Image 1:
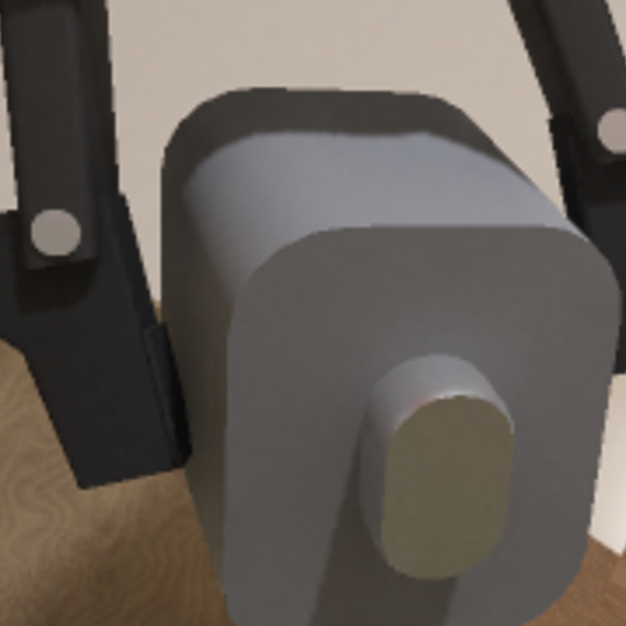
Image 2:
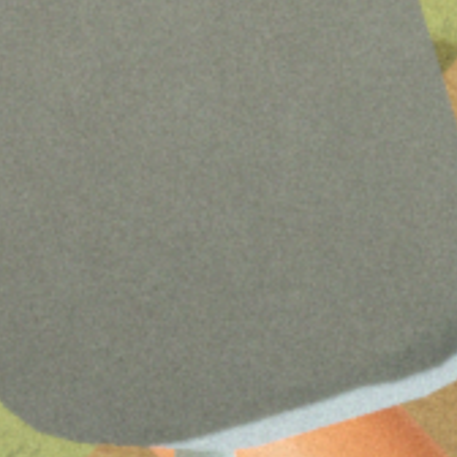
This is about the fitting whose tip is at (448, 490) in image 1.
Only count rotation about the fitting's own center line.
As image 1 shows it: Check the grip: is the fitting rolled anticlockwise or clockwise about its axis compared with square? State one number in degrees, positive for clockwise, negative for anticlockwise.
+14.8
